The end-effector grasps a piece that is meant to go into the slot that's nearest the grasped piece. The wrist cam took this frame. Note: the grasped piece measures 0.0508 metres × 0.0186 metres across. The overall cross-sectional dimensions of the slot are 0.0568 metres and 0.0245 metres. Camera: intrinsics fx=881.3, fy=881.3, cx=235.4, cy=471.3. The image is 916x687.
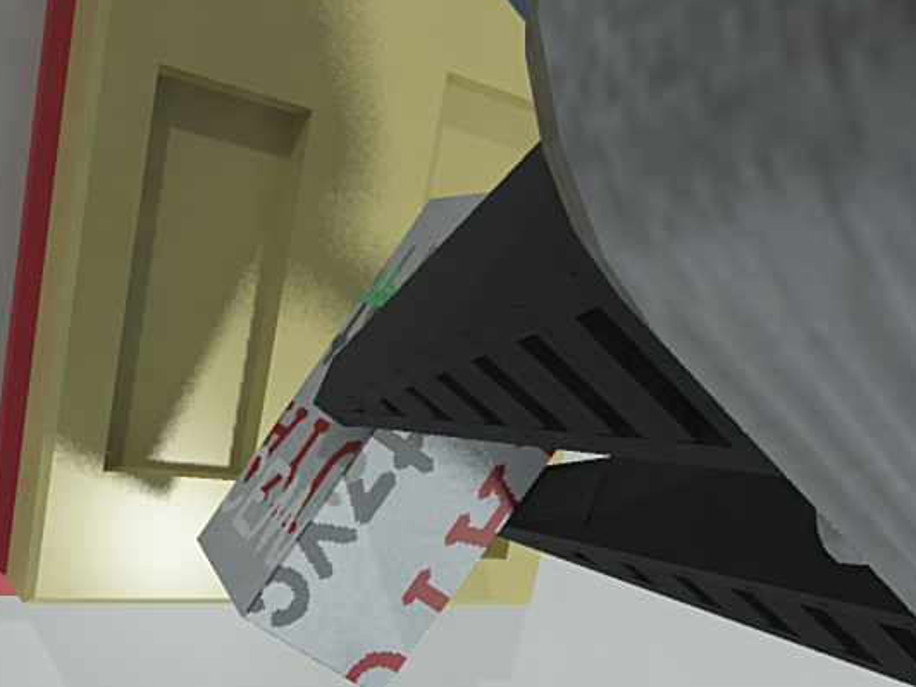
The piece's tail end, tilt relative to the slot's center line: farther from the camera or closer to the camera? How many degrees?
Closer, 11.9°

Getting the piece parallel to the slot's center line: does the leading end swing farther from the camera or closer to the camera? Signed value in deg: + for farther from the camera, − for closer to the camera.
-11.9

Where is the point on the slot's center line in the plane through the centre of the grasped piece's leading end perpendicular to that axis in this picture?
[302, 296]

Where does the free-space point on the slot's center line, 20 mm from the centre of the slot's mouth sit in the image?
[271, 294]

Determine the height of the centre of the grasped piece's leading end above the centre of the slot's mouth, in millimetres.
28.0 mm

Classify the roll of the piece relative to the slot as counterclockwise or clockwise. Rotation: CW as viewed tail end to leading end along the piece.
Clockwise

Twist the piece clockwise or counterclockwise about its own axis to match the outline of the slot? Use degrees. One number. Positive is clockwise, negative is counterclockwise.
-25.1

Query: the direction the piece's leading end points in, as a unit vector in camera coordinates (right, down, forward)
[-0.23, -0.24, 0.94]

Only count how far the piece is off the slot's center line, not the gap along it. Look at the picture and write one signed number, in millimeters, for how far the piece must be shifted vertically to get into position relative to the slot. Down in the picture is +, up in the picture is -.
-12.3 mm

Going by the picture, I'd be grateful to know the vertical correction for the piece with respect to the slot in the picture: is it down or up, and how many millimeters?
Up, 12.3 mm

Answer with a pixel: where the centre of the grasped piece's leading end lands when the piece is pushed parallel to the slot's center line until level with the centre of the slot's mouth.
[265, 383]

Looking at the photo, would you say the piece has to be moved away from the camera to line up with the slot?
No

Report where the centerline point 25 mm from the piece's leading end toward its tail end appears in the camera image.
[456, 456]

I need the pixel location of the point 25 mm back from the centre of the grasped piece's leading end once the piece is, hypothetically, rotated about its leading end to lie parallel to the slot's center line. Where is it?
[501, 450]

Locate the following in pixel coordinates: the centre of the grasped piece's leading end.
[365, 411]

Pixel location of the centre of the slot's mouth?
[208, 289]
